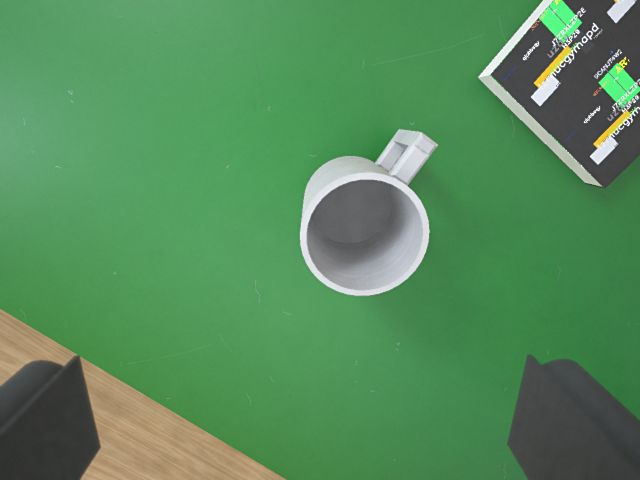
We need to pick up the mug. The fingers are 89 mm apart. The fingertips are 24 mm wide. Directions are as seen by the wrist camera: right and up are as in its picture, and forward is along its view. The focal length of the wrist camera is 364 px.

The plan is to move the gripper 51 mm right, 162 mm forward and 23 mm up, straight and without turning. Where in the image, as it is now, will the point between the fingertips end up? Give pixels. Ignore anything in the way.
(393, 256)

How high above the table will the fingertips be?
60 mm

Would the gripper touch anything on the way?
Yes.
